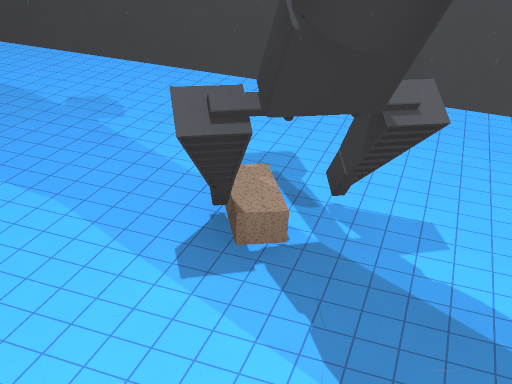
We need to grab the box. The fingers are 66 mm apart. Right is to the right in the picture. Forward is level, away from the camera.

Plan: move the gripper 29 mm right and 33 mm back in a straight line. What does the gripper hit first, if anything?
The box
